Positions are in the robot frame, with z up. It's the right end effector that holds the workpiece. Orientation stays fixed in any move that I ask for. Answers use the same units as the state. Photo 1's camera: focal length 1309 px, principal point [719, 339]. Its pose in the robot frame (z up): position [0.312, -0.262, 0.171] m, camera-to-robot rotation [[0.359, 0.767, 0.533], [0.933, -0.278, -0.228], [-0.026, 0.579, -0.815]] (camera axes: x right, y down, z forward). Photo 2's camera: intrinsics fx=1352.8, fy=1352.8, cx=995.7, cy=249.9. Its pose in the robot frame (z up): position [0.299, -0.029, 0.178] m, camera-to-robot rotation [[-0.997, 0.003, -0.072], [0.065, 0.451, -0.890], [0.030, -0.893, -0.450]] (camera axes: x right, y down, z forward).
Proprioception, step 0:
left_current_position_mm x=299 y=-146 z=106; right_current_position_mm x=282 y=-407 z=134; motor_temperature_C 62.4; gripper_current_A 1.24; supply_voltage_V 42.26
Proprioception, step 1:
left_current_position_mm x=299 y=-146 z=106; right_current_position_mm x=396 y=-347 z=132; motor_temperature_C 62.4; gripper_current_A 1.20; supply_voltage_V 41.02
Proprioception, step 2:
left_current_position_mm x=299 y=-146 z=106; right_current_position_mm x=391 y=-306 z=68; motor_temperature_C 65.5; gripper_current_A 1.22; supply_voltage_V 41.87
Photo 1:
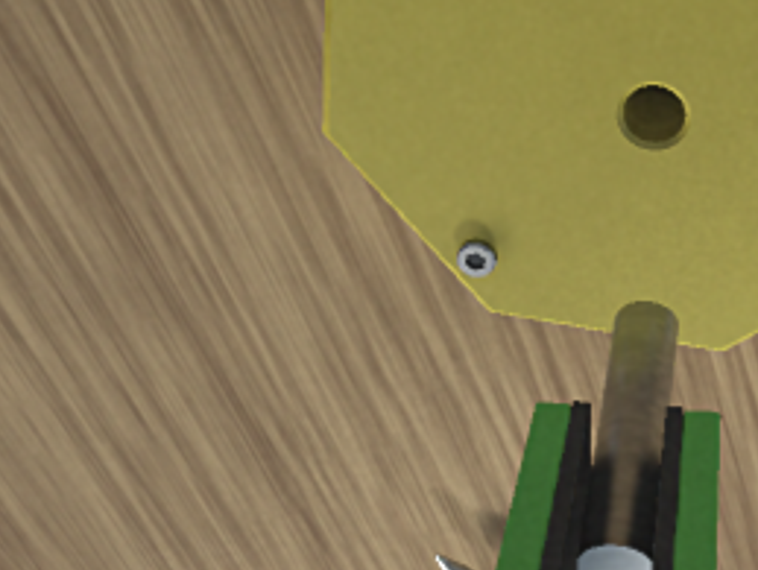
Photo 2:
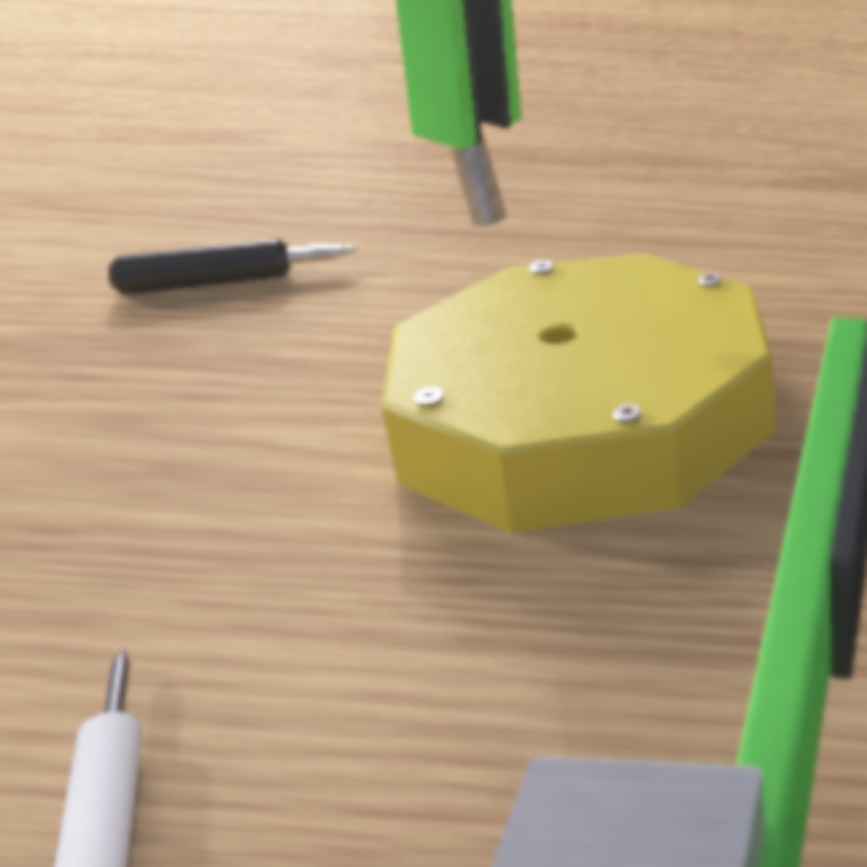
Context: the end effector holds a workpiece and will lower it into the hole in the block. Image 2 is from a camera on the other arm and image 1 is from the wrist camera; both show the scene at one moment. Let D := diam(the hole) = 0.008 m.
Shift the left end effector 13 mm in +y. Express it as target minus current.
x=0 y=13 z=0

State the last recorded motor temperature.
65.5 C

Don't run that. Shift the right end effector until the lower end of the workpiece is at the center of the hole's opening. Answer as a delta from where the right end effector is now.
x=-13 y=4 z=-26
